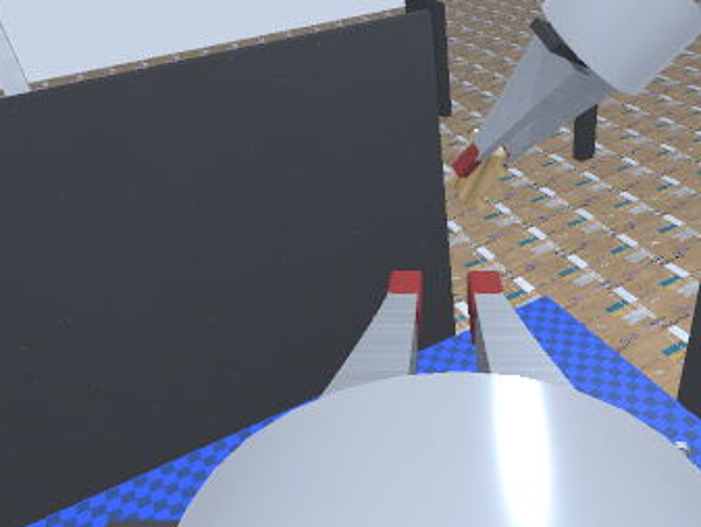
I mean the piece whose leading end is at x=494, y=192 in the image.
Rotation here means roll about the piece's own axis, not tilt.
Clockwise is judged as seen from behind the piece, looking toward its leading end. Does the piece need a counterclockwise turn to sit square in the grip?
Yes
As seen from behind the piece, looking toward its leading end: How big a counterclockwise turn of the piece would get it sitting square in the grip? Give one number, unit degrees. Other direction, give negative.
15.7
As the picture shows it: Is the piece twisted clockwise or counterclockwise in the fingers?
Counterclockwise
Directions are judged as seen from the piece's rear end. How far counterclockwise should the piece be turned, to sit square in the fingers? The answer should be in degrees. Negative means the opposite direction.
15.7
